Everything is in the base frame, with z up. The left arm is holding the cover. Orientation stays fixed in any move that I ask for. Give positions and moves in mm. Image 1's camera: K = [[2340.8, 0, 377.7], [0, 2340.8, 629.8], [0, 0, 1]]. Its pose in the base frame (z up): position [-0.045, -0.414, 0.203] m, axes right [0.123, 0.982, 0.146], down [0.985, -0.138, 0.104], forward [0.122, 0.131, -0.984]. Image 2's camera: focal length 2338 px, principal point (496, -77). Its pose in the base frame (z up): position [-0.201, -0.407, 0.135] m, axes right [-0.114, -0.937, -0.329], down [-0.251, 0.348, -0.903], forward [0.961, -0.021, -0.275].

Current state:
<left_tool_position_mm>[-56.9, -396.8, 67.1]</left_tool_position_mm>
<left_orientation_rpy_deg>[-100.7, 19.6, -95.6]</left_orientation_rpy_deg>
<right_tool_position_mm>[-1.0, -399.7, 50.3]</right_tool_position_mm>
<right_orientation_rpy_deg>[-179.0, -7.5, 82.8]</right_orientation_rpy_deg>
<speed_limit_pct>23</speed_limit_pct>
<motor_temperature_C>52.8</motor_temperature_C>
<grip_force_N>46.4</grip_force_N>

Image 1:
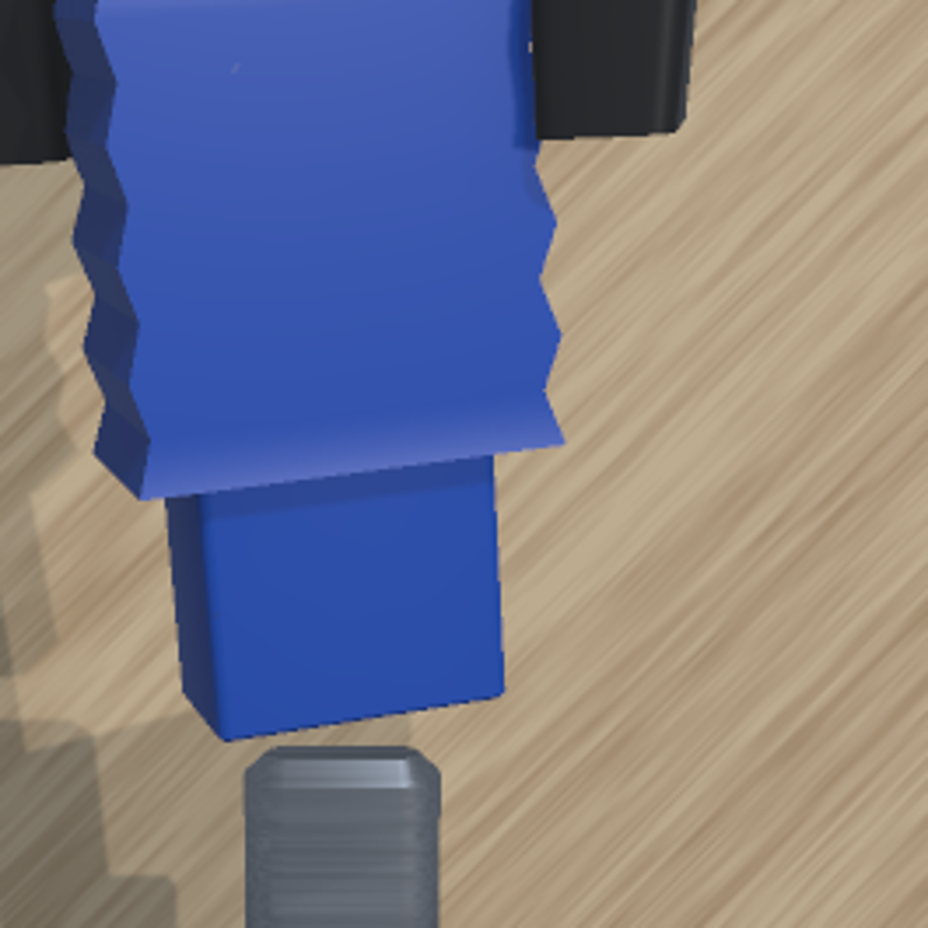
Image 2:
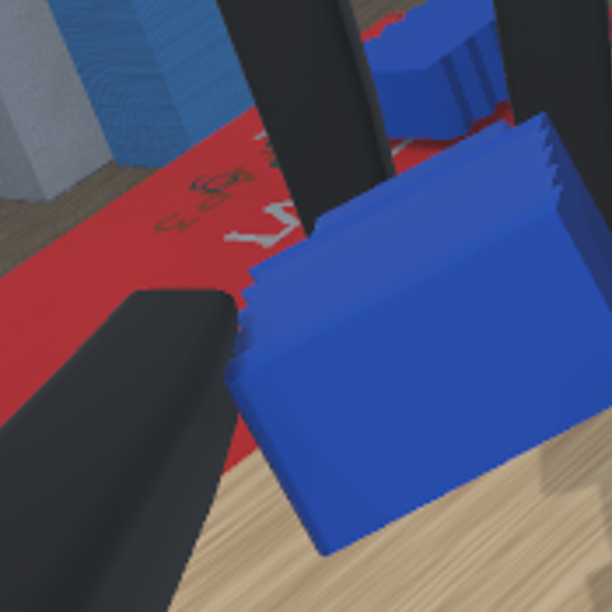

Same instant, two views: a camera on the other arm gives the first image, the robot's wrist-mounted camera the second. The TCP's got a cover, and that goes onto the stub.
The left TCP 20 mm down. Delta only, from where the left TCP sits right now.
[0.0, 0.0, -20.0]
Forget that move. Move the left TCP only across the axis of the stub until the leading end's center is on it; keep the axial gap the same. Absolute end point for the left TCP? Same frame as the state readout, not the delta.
[-58.5, -395.2, 56.5]
